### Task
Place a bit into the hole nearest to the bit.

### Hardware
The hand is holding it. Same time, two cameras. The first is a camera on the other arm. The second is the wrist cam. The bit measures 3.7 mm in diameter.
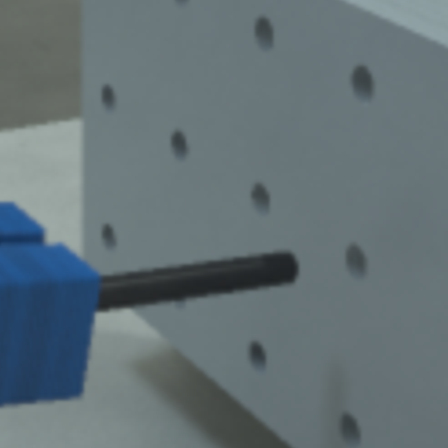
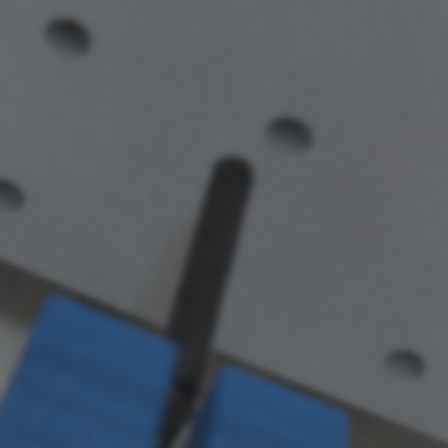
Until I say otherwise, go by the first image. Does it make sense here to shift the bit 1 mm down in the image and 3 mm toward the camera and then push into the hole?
No. Swing the bit's back end 4 degrees down in the image and 2 degrees away from the camera, pivoting on its leading end. Then make that move, and guide it straight in.
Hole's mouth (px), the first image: [356, 262]
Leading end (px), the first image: [291, 267]
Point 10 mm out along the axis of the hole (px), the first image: [279, 281]
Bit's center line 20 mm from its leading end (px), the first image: [130, 289]
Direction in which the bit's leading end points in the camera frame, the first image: [0.84, -0.03, 0.54]
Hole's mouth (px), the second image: [289, 136]
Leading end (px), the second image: [234, 171]
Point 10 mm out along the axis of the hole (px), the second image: [268, 214]
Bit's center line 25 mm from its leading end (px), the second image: [178, 376]
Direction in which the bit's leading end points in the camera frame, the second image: [0.04, -0.58, 0.82]
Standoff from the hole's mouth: 6 mm
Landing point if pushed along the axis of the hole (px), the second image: [248, 124]
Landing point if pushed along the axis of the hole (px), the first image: [338, 255]
